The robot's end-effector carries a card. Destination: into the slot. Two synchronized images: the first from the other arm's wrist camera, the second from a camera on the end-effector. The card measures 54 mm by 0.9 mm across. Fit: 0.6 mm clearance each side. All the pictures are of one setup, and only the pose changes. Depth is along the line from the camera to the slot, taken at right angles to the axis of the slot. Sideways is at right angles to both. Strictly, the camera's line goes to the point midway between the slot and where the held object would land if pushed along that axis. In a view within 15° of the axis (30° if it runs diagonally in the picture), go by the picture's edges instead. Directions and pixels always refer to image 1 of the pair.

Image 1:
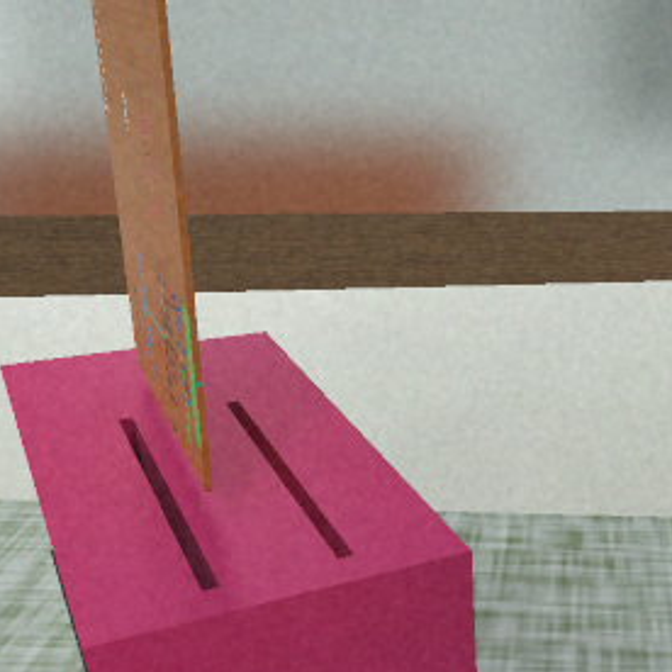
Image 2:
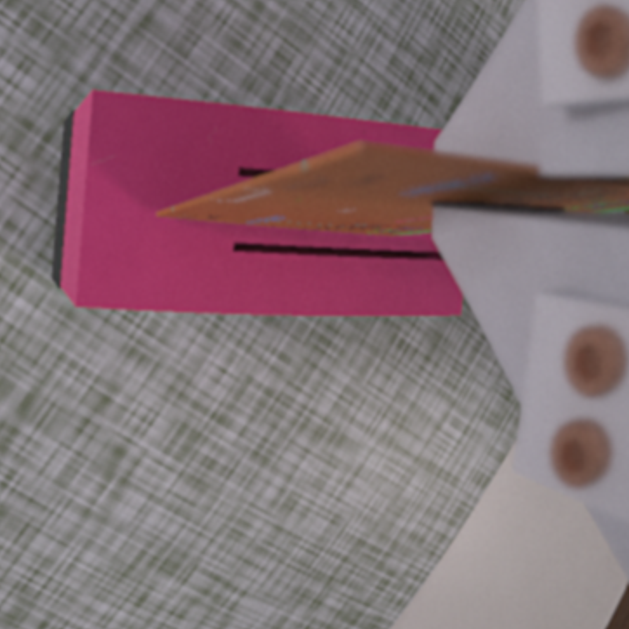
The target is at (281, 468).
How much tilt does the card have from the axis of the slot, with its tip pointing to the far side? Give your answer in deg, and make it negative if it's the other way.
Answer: -2

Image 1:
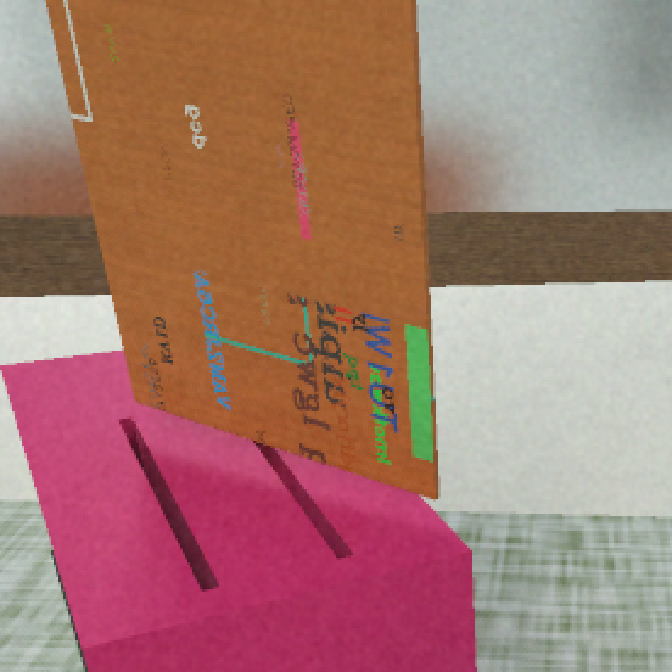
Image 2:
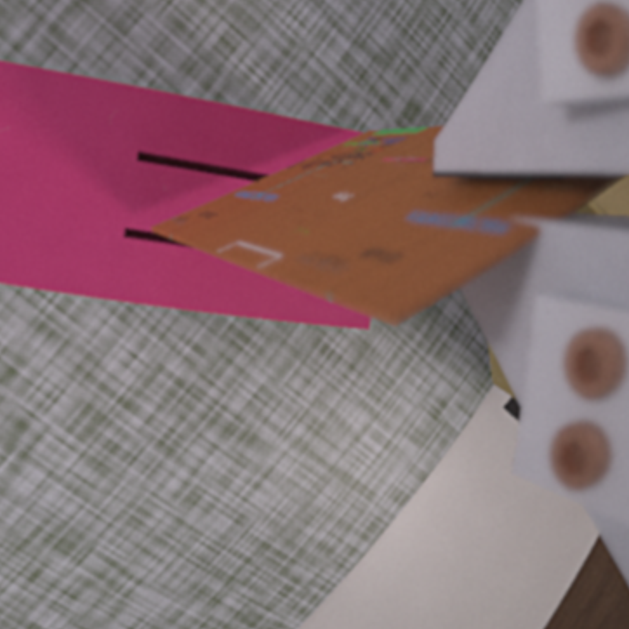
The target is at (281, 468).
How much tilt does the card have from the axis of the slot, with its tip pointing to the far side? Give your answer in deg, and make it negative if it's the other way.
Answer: 2

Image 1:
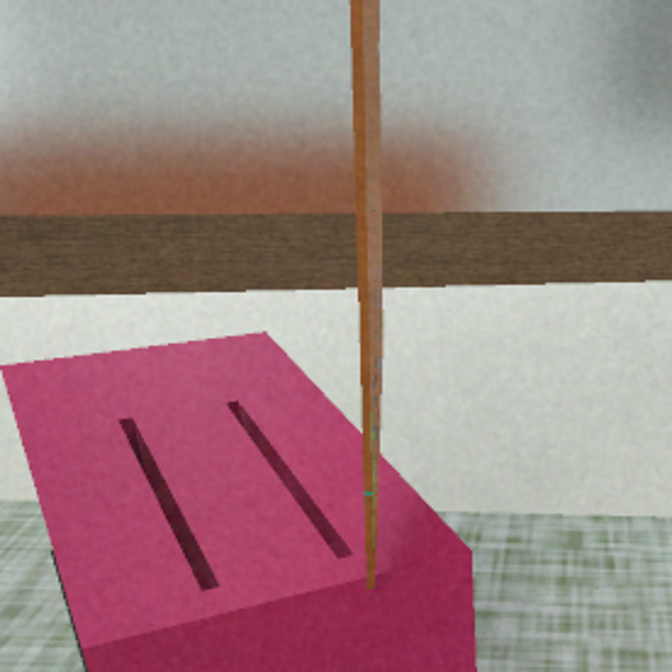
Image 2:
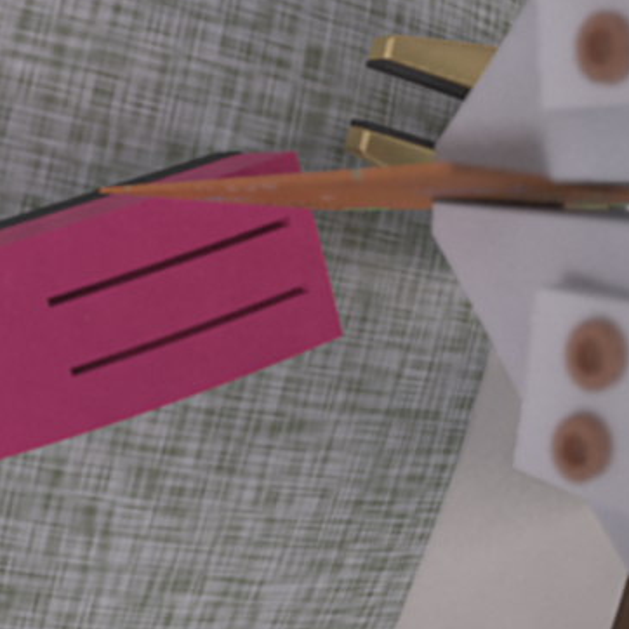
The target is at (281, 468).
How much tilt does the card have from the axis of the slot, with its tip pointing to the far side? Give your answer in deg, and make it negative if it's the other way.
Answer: 12

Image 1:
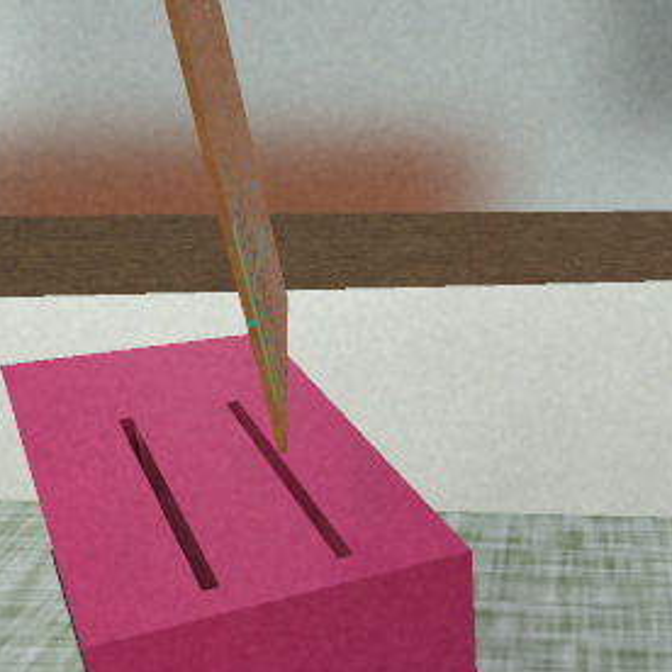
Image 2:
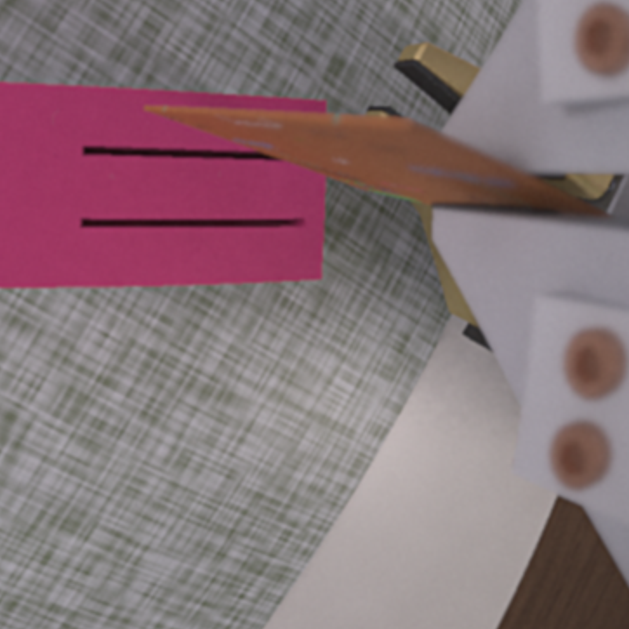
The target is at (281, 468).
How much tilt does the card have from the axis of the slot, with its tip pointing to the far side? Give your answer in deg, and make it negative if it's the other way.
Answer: 0

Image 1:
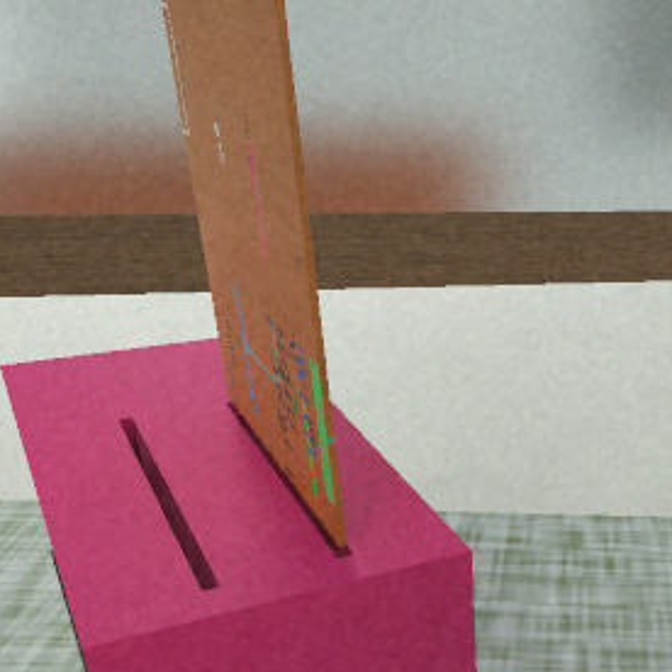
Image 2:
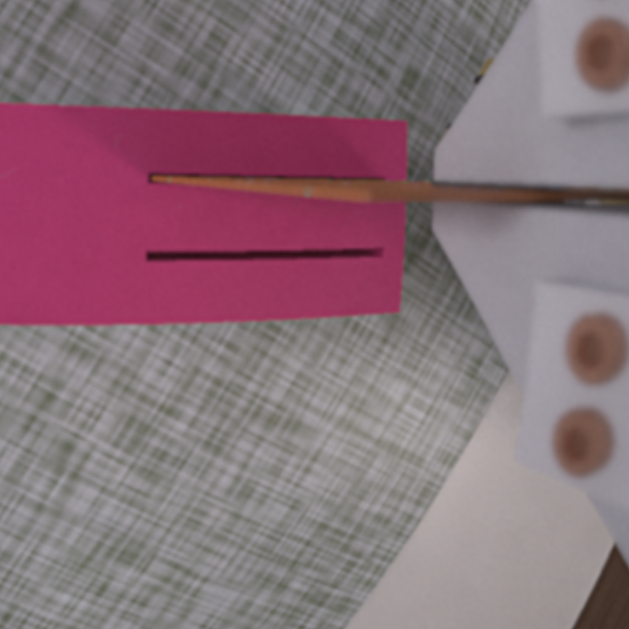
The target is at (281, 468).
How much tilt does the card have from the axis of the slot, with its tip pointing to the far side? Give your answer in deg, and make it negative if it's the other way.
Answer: 0
